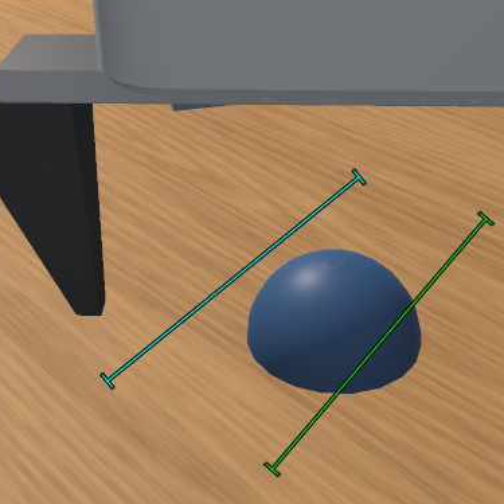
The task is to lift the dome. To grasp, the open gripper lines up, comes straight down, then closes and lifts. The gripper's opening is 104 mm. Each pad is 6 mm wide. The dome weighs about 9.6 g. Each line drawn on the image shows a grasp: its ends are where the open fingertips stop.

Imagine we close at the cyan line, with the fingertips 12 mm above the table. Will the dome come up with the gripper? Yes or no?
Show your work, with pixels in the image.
Open fingertips: (107, 381) and (359, 177)
Way in: clear.
Between the pads: nothing. They close 3 mm to the side of it.
Answer: No
